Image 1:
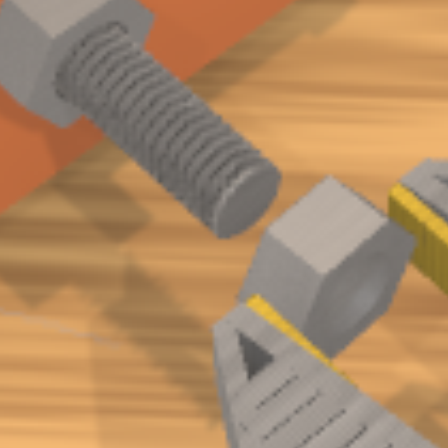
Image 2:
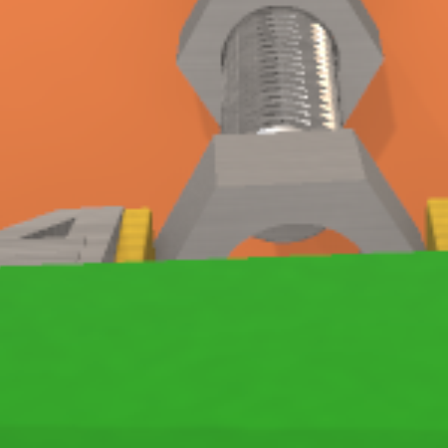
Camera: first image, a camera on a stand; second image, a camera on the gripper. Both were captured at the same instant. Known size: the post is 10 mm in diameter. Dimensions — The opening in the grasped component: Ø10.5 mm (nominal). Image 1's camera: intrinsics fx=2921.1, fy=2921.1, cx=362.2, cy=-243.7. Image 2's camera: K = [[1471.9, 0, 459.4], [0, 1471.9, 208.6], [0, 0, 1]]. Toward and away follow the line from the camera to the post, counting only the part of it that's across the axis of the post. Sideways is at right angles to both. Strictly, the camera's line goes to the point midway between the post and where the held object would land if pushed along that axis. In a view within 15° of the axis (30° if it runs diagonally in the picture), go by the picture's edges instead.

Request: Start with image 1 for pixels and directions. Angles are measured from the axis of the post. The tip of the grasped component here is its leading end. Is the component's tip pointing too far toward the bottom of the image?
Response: Yes
